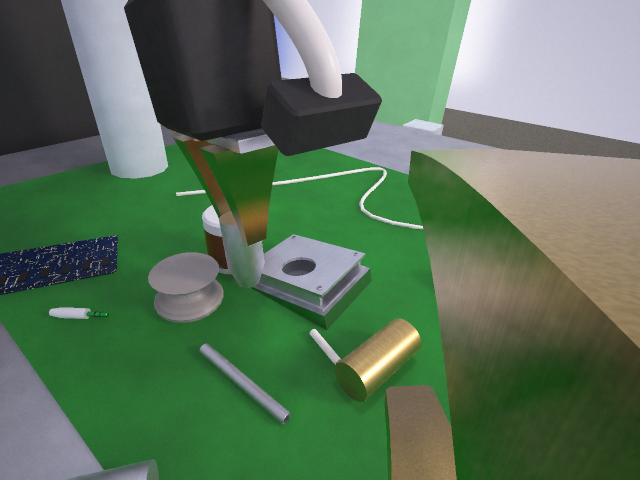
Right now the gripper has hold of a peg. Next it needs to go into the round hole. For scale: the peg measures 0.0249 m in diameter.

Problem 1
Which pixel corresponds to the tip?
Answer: (248, 281)
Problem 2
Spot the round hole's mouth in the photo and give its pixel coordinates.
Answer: (298, 266)
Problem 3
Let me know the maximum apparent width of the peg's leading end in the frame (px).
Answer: 21
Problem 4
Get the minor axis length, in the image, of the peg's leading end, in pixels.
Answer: 12
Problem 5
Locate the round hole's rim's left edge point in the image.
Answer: (281, 269)
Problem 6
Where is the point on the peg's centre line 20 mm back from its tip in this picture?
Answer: (245, 257)
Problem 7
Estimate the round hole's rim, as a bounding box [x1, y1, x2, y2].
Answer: [281, 257, 315, 275]
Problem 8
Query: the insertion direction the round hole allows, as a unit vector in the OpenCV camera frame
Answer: [0.07, 0.88, 0.47]
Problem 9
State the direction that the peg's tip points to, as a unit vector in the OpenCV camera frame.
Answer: [0.03, 0.88, 0.48]
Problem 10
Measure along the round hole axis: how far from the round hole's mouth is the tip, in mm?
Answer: 6.8 mm
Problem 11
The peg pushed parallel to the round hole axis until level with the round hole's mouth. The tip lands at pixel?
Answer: (250, 289)
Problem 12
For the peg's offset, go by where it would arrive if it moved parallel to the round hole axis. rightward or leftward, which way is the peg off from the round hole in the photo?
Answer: leftward
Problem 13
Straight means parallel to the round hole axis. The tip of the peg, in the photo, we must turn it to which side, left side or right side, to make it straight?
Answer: right
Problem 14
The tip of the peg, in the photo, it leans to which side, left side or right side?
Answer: left
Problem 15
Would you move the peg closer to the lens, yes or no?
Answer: No
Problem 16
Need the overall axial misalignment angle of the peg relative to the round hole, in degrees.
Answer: 2
